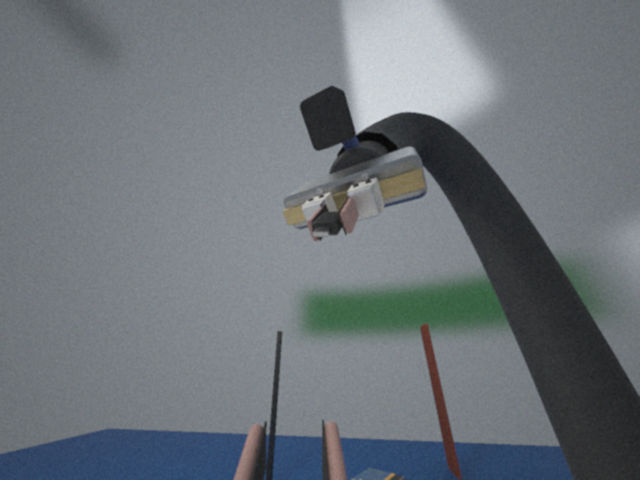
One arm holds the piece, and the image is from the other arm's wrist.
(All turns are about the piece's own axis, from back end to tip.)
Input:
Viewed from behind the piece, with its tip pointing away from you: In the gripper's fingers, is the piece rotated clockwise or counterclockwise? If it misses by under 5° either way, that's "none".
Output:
Counterclockwise
